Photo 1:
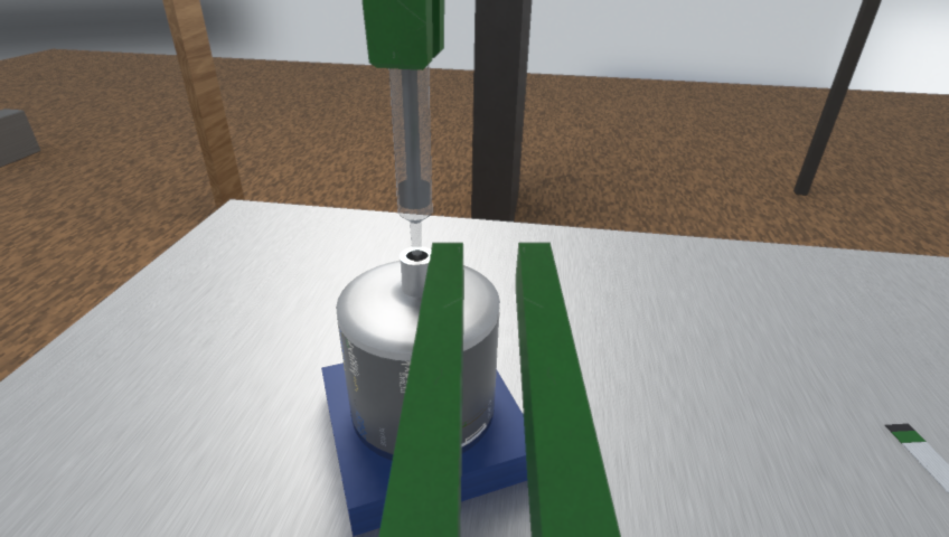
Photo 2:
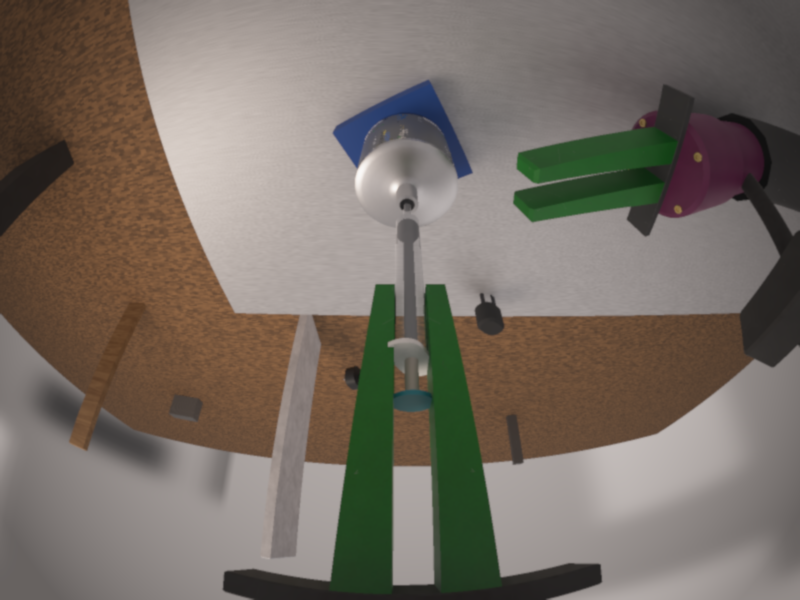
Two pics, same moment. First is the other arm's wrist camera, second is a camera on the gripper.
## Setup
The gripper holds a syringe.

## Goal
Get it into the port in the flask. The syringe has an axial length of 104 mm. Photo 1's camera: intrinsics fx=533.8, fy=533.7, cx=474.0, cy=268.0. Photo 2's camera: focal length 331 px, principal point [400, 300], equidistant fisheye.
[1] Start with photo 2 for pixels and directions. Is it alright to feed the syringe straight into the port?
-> Yes. It's lined up and straight, so guide it straight in.

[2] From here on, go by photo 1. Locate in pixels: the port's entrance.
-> [417, 255]

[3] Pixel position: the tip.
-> [417, 252]

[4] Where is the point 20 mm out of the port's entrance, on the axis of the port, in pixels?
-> [414, 201]

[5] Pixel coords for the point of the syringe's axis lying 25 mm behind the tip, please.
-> [414, 183]

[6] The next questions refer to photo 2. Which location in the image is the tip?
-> [407, 206]

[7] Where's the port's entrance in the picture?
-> [407, 205]

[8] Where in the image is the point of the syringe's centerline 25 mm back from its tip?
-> [408, 235]

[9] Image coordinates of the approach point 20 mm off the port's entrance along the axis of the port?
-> [407, 227]

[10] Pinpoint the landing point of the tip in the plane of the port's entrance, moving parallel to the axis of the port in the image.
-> [407, 205]

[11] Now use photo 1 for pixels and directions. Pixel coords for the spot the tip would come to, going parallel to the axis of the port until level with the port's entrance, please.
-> [417, 255]
